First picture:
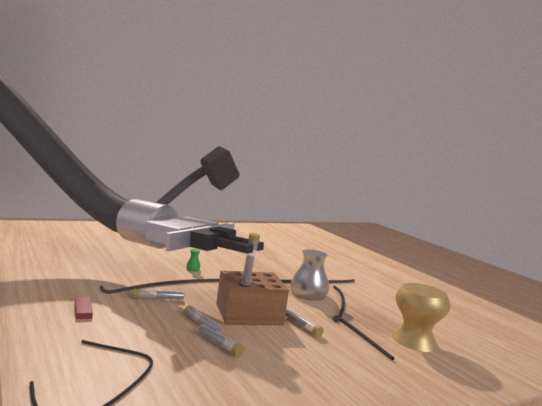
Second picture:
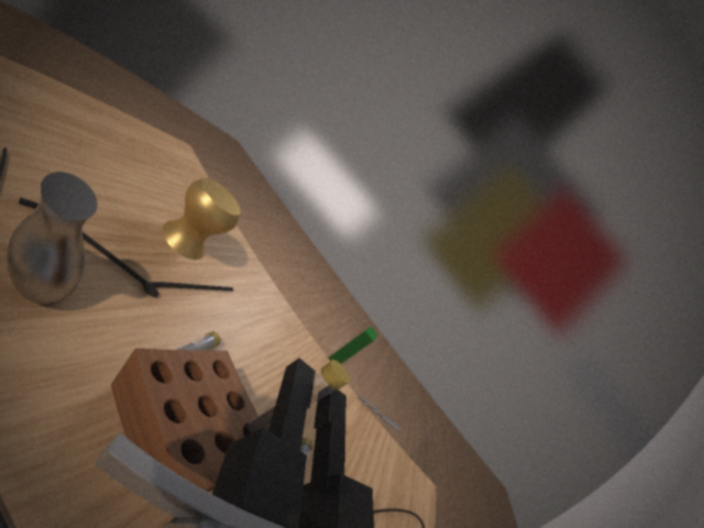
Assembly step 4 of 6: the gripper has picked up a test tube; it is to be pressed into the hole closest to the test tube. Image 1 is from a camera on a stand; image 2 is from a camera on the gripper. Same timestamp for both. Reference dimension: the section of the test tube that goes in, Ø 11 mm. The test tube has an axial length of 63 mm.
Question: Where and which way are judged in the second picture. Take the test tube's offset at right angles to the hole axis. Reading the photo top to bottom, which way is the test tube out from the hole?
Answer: Toward the top
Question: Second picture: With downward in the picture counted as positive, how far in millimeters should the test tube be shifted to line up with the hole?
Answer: +1.1 mm
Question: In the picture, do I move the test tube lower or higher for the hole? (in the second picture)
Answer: Move it lower in the picture.
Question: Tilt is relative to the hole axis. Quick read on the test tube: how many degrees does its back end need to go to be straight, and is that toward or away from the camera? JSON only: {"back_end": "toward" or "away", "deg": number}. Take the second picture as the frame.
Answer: {"back_end": "toward", "deg": 3}
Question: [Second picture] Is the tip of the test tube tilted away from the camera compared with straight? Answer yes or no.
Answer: no
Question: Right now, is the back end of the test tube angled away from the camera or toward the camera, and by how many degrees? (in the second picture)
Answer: Away from the camera, 3 degrees
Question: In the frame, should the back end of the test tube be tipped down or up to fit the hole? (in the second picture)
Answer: down
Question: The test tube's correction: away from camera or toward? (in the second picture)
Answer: Toward the camera.
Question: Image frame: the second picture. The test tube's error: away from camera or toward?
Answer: Away from the camera.
